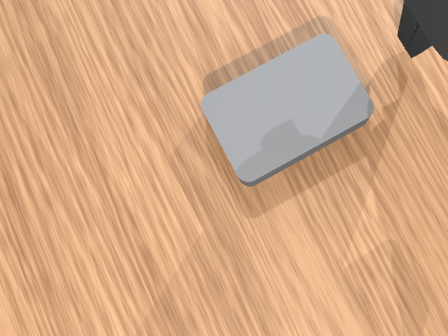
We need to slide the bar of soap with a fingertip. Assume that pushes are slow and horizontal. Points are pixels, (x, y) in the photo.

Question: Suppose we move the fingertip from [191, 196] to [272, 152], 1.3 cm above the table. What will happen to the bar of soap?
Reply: It slides, and turns counterclockwise by about 5° (seen from above).

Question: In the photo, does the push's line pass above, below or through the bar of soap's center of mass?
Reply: Below it

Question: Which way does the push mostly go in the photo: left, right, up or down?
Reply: right
